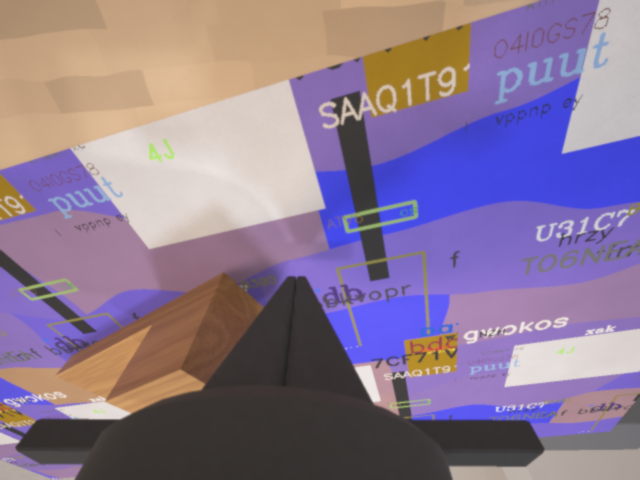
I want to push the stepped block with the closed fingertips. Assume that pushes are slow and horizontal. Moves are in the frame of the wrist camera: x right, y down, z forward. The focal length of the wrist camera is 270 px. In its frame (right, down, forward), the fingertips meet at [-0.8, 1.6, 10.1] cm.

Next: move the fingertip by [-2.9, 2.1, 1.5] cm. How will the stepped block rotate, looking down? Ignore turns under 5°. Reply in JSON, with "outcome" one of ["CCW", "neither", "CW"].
{"outcome": "neither"}
